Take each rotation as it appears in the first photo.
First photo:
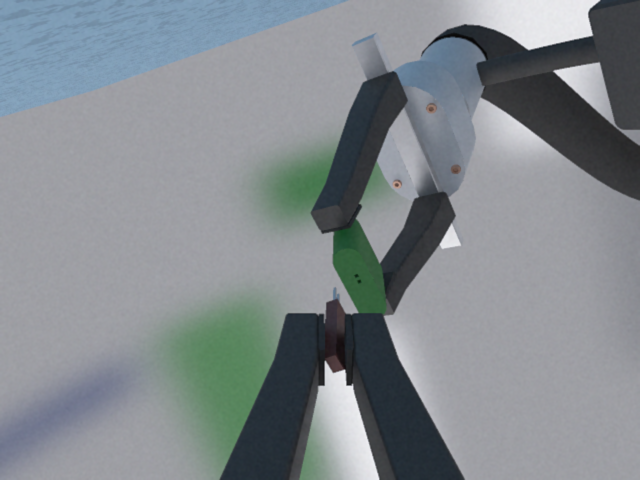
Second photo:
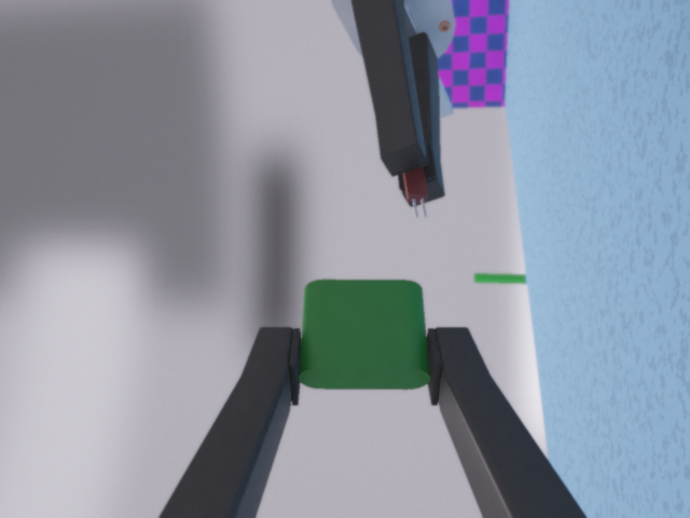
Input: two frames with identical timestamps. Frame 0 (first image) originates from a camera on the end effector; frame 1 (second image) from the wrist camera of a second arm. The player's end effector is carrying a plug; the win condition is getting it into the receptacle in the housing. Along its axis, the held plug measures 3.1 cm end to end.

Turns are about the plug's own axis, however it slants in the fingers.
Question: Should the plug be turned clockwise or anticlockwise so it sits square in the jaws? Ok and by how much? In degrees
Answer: clockwise, 25°

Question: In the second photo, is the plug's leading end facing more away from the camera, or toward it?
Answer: toward
